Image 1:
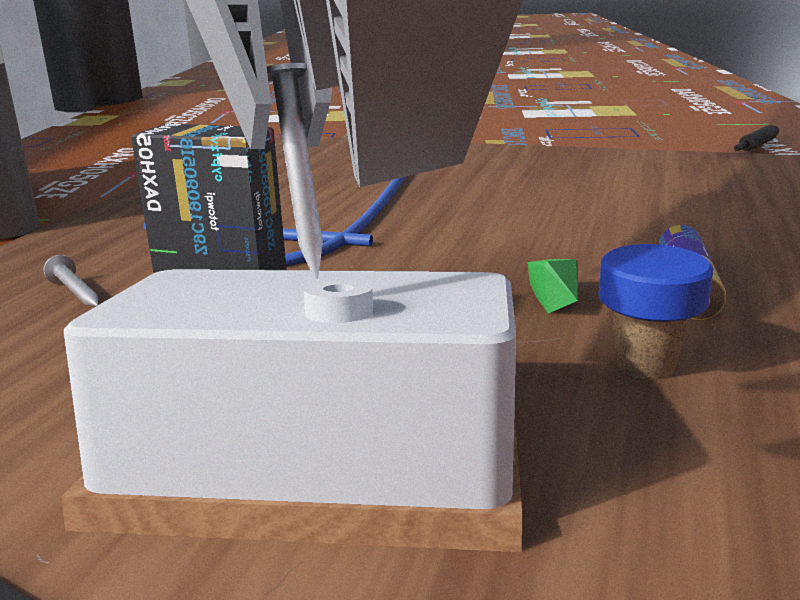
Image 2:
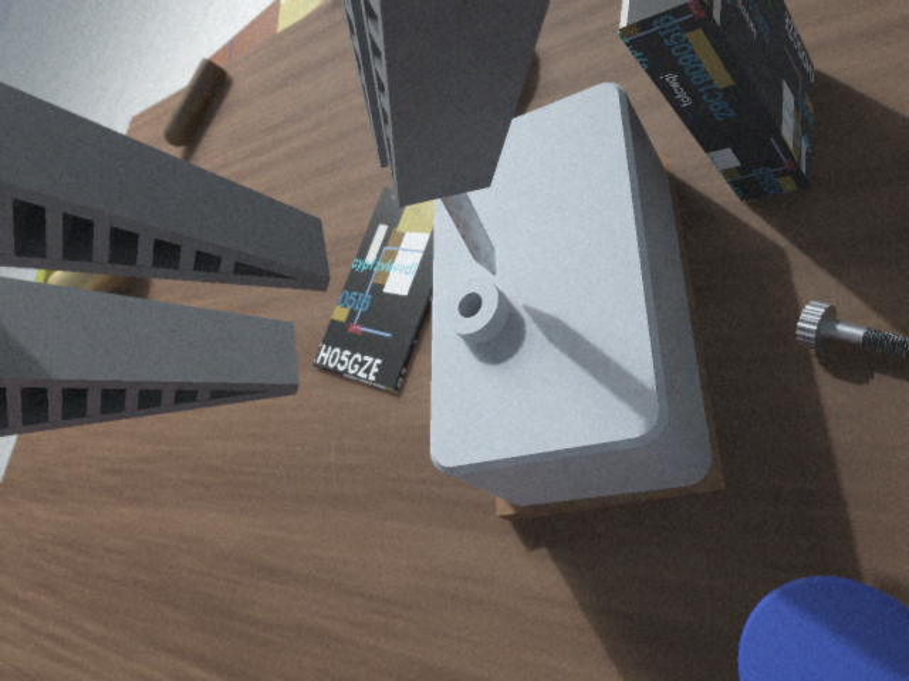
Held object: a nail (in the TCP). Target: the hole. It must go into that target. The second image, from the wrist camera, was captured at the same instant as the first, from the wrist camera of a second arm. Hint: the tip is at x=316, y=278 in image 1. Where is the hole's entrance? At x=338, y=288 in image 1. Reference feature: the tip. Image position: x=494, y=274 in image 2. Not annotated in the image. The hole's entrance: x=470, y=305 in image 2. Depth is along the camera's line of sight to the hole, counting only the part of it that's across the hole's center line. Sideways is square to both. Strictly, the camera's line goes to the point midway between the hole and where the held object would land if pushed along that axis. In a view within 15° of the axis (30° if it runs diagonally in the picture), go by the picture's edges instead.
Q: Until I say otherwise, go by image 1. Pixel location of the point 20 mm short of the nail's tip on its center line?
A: x=300, y=181

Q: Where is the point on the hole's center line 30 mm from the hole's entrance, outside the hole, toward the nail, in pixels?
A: x=332, y=131

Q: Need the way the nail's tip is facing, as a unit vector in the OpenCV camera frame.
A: [0.15, 0.99, 0.09]

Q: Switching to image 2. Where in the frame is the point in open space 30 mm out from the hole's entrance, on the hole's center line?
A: x=388, y=237

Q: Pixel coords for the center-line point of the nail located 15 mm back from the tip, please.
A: x=470, y=228

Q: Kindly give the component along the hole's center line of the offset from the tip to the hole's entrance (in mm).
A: 0.2

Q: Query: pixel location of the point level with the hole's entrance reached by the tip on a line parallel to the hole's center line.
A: x=495, y=274

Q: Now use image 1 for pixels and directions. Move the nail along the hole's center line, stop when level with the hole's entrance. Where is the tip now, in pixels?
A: x=316, y=280

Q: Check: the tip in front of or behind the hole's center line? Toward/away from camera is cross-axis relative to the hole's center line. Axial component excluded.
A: behind

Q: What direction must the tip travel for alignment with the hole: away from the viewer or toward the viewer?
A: toward

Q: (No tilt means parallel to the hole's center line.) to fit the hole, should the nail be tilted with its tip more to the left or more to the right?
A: left

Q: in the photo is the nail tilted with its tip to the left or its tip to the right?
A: right

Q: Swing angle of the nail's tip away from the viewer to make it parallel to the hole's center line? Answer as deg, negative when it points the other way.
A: +11
